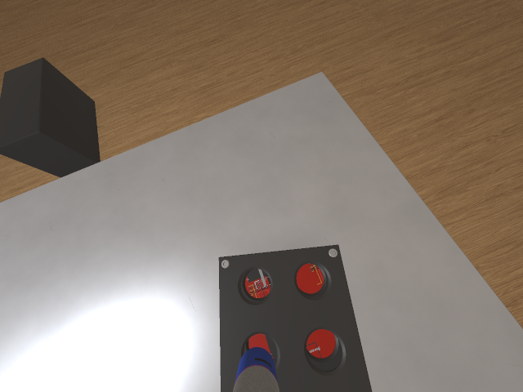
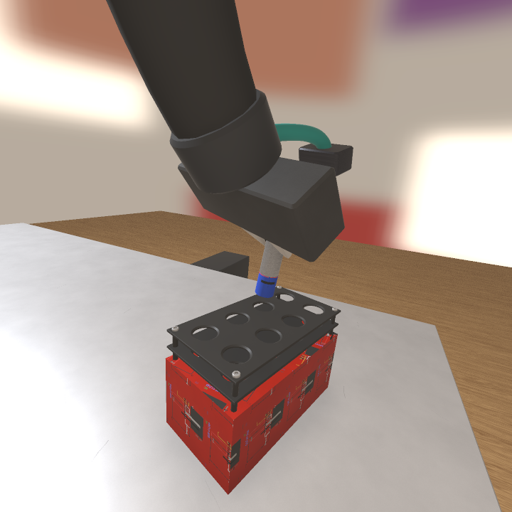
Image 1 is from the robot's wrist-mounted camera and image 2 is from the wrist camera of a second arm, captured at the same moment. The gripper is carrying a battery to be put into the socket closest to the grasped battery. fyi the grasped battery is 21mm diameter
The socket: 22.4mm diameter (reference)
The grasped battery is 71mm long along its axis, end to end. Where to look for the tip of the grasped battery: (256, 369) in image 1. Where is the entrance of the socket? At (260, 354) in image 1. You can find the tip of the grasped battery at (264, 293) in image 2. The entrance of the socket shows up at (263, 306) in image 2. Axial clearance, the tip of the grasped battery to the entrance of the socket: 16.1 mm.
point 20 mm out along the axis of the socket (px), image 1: (256, 370)
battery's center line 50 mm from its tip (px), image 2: (273, 251)
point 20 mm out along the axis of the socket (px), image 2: (265, 289)
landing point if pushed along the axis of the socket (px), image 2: (262, 306)
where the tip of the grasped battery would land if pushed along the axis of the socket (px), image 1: (260, 356)

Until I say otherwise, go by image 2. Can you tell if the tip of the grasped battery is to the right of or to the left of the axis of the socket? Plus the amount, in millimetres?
left, 0.7 mm

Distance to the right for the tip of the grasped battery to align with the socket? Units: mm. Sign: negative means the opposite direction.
+0.7

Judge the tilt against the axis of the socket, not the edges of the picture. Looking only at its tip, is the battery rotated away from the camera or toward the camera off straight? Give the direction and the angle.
Away from the camera, 3°

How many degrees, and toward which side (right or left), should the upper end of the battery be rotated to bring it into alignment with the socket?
7° to the left

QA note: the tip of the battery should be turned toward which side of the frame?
Right

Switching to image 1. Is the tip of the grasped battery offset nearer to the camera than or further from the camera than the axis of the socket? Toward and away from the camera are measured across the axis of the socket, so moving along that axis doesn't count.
further

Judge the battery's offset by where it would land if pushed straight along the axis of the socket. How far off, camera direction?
1.0 mm too far from the camera.
